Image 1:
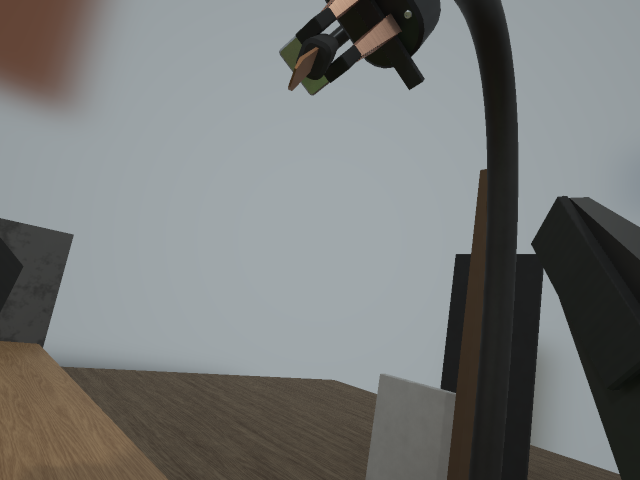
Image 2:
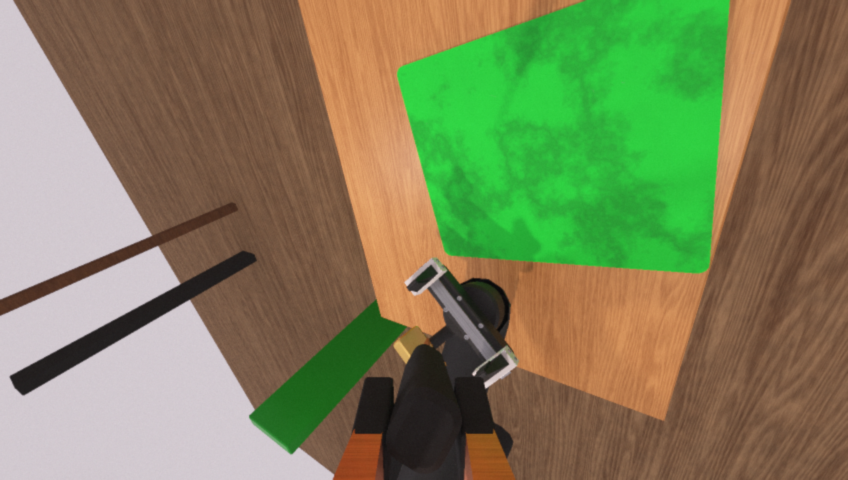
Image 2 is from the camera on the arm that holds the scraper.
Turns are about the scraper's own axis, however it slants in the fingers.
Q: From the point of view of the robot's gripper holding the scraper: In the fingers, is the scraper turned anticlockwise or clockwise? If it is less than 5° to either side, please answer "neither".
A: Clockwise
